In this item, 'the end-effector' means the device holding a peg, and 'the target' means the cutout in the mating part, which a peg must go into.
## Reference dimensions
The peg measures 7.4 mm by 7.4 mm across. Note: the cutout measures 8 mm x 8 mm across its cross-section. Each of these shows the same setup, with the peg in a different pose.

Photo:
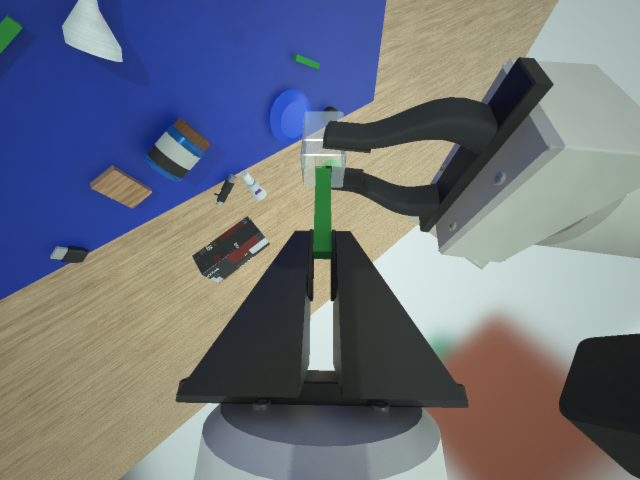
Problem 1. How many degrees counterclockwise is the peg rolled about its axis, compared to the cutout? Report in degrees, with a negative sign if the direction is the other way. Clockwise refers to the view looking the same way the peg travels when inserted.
0

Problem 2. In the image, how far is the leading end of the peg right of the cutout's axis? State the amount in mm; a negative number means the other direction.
0.0

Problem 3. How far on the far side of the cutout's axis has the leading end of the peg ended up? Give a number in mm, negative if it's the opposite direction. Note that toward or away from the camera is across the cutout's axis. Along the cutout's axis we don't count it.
0.0

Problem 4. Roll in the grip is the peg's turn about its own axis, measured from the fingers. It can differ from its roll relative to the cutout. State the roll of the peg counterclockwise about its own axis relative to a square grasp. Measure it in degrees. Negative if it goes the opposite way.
0

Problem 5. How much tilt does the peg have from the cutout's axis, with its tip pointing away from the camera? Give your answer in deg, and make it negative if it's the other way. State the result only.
0

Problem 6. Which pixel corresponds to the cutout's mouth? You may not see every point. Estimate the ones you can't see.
x=323, y=172

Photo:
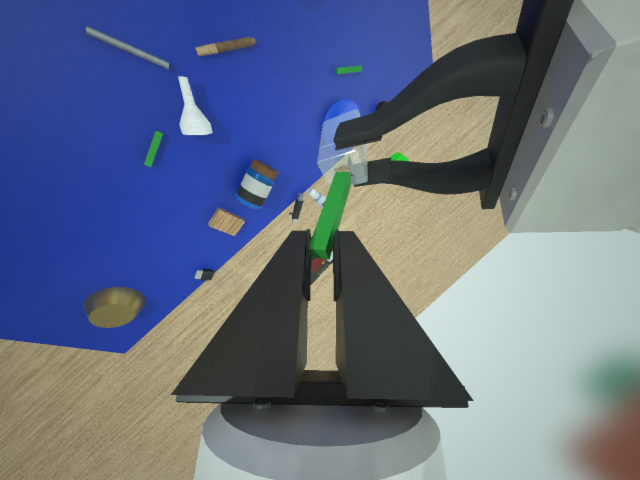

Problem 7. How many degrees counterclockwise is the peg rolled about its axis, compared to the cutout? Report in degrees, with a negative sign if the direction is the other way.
-9

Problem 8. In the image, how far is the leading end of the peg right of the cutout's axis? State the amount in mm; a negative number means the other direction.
0.4

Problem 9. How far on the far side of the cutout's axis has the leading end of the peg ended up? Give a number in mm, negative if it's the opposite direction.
-1.8

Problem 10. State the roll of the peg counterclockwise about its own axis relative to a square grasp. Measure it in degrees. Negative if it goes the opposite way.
15

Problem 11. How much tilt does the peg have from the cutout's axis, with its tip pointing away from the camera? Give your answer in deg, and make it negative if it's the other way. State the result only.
2

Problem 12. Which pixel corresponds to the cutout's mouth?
x=343, y=172

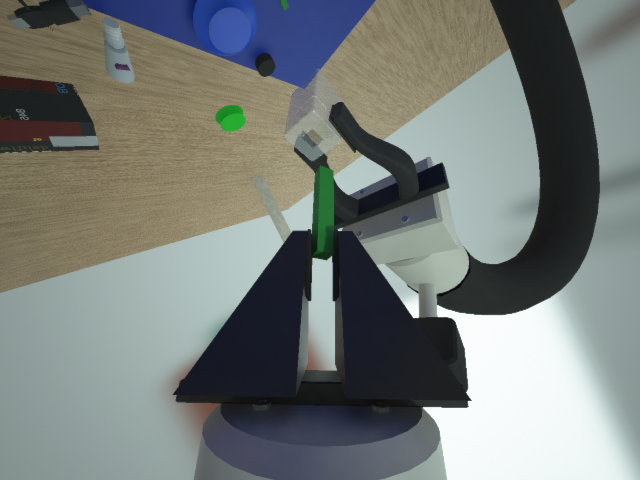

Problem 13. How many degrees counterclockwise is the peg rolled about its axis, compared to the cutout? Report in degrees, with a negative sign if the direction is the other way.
24

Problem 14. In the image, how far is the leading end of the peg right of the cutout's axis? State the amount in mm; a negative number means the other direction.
7.6

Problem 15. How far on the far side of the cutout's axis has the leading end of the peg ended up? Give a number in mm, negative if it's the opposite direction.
6.2

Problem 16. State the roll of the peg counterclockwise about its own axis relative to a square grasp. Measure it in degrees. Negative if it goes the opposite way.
-23

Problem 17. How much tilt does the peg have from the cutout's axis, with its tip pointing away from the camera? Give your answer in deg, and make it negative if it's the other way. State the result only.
3

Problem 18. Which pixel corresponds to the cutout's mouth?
x=312, y=139

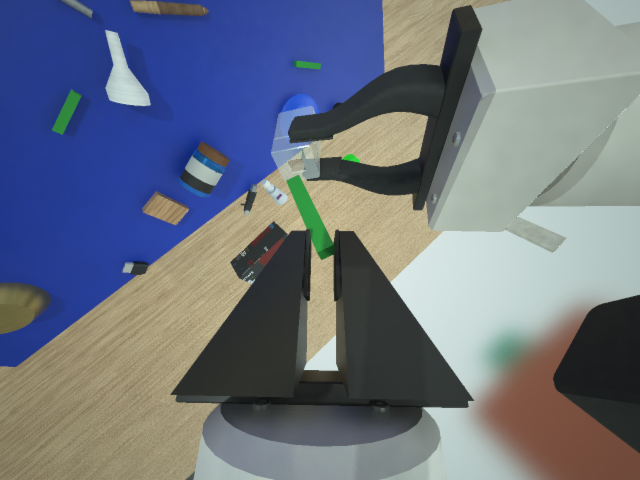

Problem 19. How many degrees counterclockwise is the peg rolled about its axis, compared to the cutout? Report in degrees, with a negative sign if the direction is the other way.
1

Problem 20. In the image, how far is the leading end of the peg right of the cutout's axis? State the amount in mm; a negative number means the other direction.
0.0

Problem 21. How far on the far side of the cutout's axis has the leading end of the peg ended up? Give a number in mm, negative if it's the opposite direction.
0.0

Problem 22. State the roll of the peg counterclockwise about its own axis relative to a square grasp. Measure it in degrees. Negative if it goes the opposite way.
15

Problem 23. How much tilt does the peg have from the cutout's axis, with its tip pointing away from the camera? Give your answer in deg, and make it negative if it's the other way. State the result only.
10

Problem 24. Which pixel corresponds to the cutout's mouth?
x=296, y=166

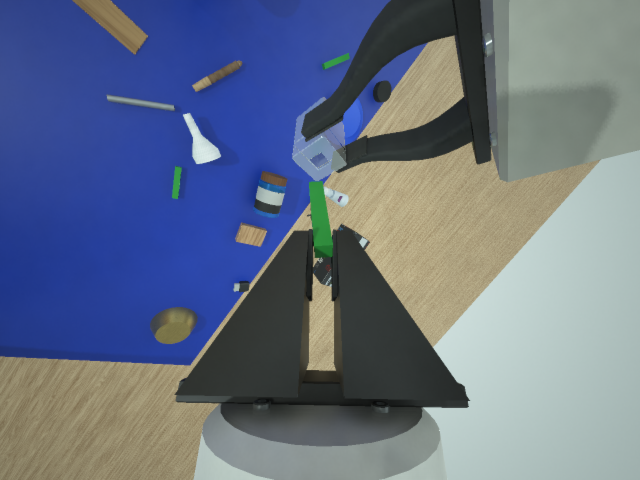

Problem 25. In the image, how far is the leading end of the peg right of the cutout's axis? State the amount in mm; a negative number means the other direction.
-1.6

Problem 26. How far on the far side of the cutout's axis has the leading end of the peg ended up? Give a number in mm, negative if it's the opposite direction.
7.8

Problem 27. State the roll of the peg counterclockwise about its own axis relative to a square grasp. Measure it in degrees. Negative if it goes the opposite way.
1

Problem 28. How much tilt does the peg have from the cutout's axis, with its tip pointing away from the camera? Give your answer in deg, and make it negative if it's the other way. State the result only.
14

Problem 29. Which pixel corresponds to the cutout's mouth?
x=319, y=161
